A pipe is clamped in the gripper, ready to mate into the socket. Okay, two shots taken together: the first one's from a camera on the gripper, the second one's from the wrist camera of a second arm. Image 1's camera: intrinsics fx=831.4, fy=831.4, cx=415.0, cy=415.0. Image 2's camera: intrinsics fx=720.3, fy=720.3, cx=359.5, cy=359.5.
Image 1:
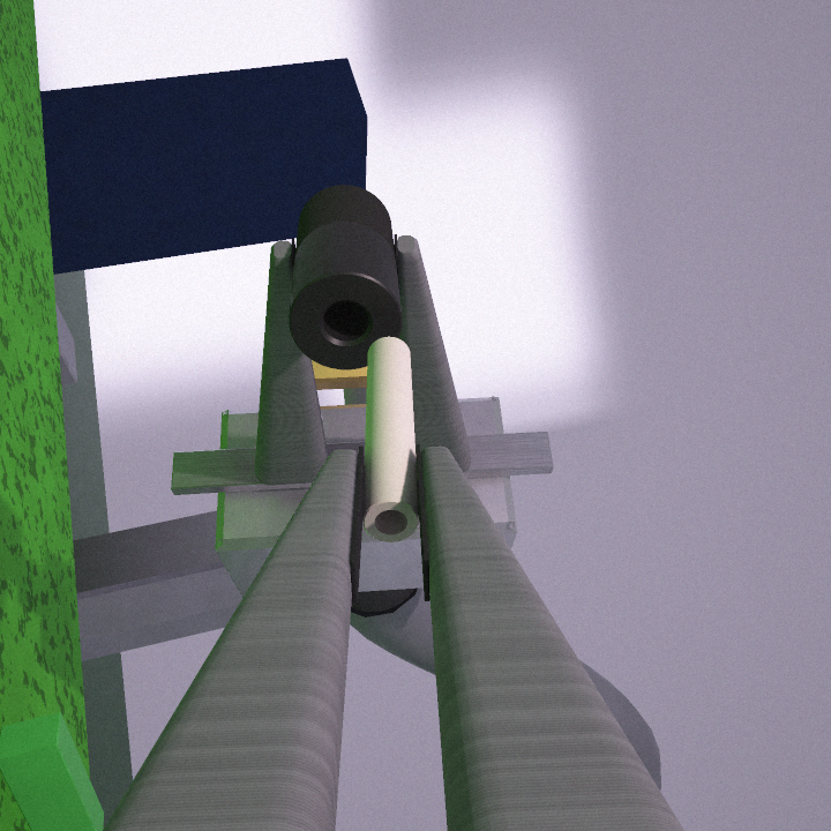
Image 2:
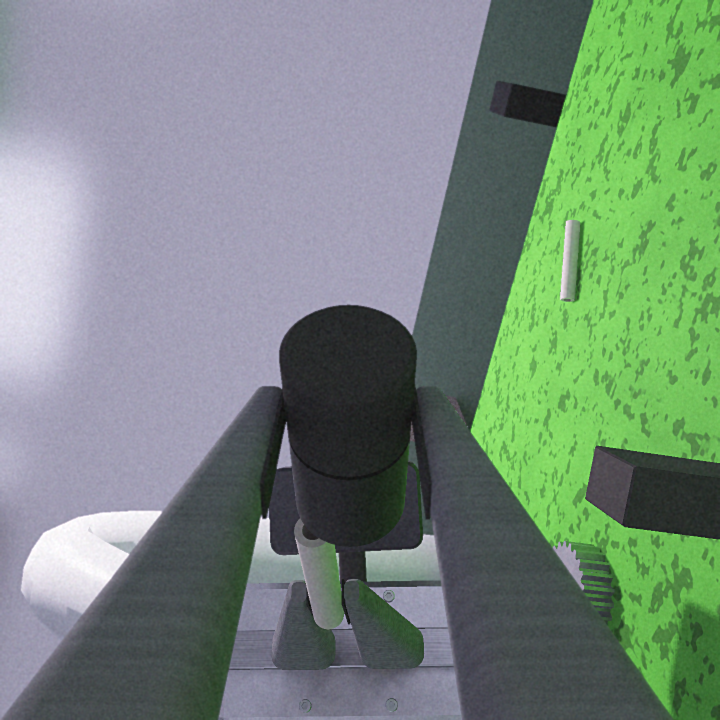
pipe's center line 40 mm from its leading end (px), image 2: [326, 600]
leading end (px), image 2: [313, 529]
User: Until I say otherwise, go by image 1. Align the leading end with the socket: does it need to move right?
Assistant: no
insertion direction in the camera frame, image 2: [0.00, -0.68, -0.73]
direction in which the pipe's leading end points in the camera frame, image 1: [-0.03, -0.56, 0.83]
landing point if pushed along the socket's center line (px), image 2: [311, 507]
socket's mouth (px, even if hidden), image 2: [350, 498]
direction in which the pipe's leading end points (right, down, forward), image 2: [-0.04, -0.65, -0.76]
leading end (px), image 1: [389, 355]
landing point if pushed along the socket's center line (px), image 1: [387, 331]
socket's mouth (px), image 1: [345, 323]
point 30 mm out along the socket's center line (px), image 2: [351, 564]
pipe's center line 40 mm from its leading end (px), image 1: [390, 481]
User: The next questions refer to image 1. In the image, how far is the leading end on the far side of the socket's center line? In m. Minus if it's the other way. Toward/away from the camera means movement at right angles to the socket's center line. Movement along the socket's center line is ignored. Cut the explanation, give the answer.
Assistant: 0.0022
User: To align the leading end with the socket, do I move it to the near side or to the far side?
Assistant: near side
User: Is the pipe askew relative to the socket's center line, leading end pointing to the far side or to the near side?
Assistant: far side
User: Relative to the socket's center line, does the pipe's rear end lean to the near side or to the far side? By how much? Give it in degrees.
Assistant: near side, 2.7°
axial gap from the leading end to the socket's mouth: 0.0093 m
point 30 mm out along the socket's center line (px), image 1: [346, 410]
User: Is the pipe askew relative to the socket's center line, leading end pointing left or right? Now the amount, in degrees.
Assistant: right, 2.2°
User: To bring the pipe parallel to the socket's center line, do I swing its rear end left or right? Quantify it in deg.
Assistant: right, 2.2°
